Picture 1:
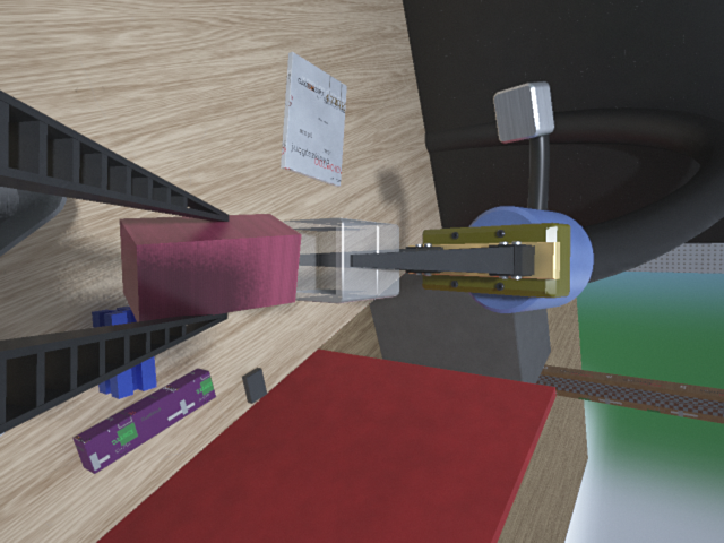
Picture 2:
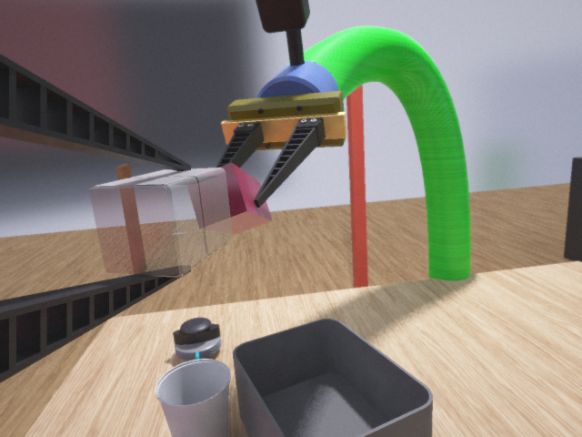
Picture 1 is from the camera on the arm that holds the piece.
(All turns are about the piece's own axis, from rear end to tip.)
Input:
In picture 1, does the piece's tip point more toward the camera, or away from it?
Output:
away

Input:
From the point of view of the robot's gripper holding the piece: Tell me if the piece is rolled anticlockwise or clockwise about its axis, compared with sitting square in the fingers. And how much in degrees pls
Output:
clockwise, 21 deg

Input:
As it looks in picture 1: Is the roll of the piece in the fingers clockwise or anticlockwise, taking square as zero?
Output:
clockwise
